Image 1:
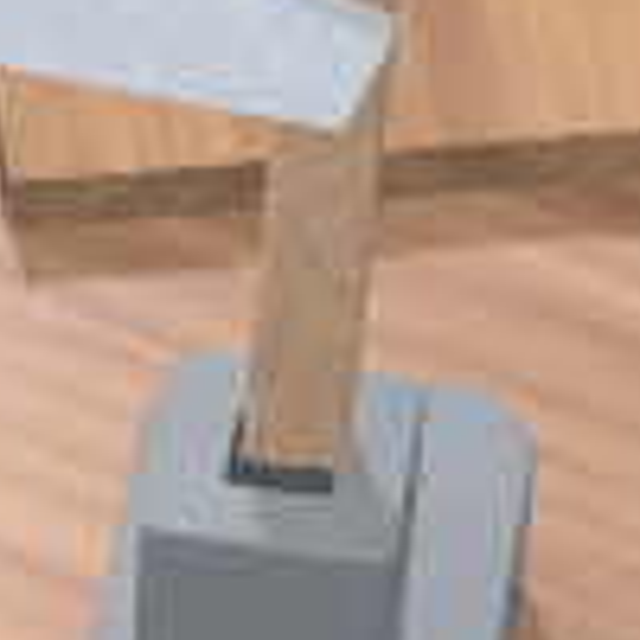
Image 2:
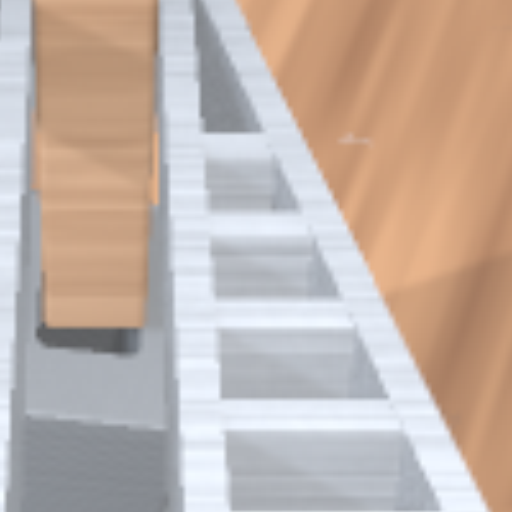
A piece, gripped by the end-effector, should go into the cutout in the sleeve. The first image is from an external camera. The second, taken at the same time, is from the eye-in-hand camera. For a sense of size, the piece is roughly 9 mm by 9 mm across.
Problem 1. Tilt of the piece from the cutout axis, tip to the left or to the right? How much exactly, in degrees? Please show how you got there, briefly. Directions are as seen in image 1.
Tip at (296,433)
20 mm back along its center line: (317,242)
If it were straight, that would be at (310,265)
The difference has a component of 5.1 px to the right
At about 11.93 px/mm, that's 5.1 / 11.93 = 0.4 mm
Its back end leans asin(0.4 / 20) = 1° that way, so its tip points to the left
Answer: left, 1°
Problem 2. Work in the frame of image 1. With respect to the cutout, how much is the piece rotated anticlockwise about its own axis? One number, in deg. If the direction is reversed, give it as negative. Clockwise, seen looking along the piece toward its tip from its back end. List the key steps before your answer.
Across its tip, its midline runs from (244,427) to (349,439)
Matched to the cutout, that would run from (244,425) to (348,440)
So it's rolled about 3° anticlockwise
Answer: 3
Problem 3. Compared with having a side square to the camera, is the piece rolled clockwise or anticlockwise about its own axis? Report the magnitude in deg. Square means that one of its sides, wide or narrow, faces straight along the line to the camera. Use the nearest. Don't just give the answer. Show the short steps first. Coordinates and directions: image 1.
Across its tip, its midline runs from (244,427) to (349,439)
Square to the camera, that would run from (244,428) to (349,438)
So it's rolled about 2° clockwise
Answer: clockwise, 2°
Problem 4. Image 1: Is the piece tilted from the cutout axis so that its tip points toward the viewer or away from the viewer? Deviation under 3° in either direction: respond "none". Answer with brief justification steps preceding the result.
If it were straight, the piece would be seen about 44° from end-on
It's seen about 53° from end-on
Its back end leans 53 - 44 = 9° away from the viewer, so its tip points toward the viewer
Answer: toward
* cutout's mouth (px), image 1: (284,451)
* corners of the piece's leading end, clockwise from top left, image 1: (249,395), (353,407), (344,471), (239,459)
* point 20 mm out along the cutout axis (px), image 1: (297,285)
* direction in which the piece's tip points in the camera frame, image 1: [-0.02, 0.69, 0.72]
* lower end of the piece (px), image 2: (95,281)
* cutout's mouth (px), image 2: (90,303)
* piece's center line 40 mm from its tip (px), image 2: (95,31)
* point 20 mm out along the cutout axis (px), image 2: (126,196)
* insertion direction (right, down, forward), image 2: [-0.15, 0.61, 0.78]
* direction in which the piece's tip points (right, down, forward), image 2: [0.00, 0.62, 0.78]
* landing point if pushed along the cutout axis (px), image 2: (91,294)
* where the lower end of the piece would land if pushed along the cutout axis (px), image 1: (295,453)
